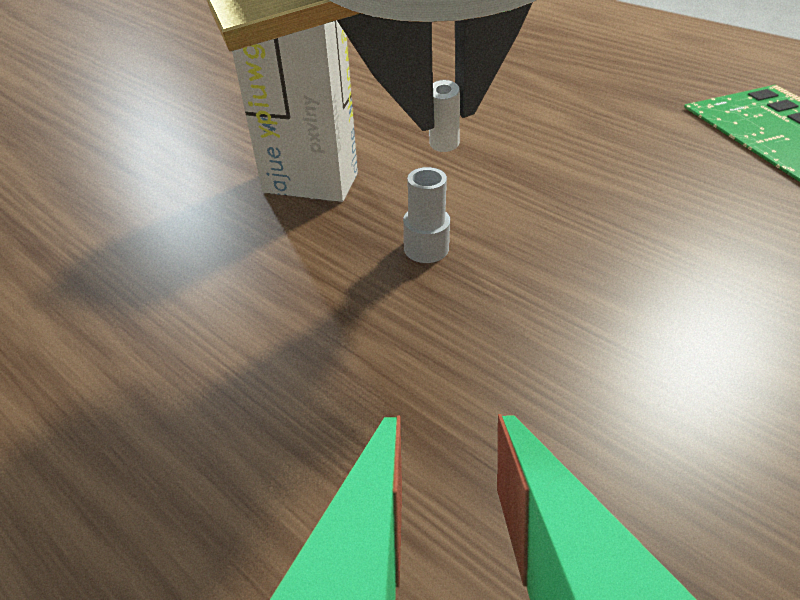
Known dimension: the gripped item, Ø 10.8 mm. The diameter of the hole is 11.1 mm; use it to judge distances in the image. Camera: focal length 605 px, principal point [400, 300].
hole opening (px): [427, 177]
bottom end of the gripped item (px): [444, 142]
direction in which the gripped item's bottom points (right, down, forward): [0.07, 0.58, 0.81]
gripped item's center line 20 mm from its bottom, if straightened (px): [446, 88]
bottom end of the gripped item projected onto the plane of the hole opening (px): [443, 174]
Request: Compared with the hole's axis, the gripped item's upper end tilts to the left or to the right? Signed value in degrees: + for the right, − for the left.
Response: -2.4
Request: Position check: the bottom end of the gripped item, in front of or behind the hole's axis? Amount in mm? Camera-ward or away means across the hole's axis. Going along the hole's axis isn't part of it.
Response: behind, 2.4 mm
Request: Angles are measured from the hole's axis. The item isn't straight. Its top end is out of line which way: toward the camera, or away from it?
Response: toward
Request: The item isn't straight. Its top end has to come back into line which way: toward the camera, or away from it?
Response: away
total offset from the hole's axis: 6.6 mm
